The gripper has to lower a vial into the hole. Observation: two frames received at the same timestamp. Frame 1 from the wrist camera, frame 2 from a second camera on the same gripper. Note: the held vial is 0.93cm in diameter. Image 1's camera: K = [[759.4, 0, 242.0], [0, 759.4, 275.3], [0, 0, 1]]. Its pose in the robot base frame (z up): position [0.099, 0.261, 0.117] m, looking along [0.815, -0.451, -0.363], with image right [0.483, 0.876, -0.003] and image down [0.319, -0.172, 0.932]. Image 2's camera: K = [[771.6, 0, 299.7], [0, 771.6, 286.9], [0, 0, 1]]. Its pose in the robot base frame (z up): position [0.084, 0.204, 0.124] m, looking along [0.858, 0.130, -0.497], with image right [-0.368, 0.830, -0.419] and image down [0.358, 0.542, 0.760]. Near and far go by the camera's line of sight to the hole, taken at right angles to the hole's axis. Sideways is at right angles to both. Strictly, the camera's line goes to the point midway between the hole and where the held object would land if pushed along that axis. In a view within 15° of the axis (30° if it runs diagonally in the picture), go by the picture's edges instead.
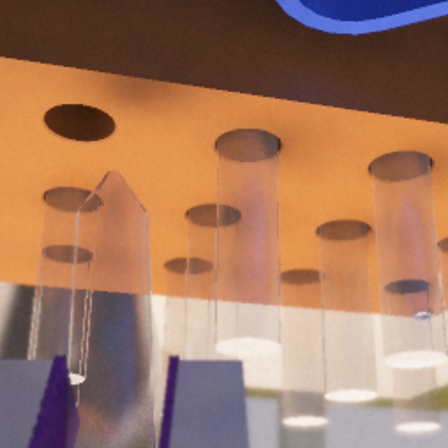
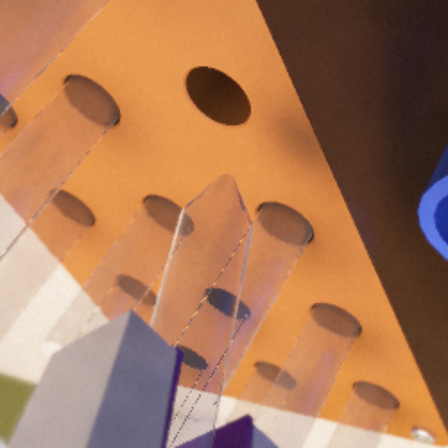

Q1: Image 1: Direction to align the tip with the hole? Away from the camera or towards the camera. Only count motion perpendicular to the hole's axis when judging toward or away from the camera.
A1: Away

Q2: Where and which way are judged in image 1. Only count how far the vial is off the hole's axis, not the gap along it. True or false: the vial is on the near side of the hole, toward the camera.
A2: True

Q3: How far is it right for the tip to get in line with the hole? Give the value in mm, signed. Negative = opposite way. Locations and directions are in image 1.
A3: -5.2

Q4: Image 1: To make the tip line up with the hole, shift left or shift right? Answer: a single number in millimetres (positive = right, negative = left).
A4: -5.2

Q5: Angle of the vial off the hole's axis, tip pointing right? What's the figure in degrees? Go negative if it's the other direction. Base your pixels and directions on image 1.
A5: -2

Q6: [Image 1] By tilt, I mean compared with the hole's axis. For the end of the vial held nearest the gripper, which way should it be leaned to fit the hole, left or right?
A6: left

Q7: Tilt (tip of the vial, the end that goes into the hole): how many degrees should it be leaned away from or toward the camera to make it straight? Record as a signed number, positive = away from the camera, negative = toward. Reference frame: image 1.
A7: -20°

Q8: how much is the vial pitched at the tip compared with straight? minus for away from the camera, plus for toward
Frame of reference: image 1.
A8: -20°
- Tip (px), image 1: [113, 177]
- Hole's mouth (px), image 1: [79, 124]
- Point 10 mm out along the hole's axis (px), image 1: [74, 185]
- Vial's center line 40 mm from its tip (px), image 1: [109, 439]
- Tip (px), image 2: [226, 180]
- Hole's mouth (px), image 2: [216, 98]
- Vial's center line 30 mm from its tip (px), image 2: [183, 367]
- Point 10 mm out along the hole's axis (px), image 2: [181, 146]
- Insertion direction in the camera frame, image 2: [0.42, -0.76, 0.50]
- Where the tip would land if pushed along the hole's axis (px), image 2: [262, 127]
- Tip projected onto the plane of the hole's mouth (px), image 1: [118, 109]
